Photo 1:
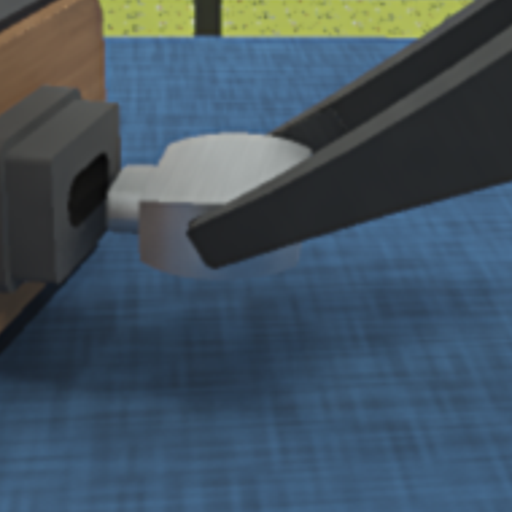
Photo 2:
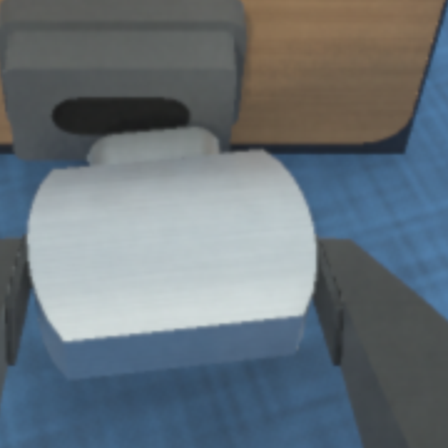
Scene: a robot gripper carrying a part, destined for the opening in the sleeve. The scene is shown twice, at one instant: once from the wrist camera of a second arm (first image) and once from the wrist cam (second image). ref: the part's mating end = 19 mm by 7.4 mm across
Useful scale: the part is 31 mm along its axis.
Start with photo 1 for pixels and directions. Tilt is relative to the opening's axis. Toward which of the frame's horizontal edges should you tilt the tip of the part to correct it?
Toward the top edge
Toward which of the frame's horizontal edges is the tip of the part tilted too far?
Toward the bottom edge
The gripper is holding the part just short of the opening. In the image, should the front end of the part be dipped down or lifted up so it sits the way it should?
up
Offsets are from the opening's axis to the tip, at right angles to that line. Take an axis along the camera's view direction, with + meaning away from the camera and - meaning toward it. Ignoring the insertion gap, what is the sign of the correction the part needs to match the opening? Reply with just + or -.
-
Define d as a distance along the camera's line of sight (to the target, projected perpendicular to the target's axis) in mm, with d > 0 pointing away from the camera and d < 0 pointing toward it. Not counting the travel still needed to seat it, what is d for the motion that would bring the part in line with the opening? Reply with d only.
-5
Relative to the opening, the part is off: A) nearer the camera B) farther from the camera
B
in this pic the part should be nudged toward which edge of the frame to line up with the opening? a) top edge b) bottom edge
a
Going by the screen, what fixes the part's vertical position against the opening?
Bring it higher
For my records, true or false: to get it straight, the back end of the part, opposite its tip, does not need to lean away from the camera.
True
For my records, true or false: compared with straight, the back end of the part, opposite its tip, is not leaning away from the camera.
False
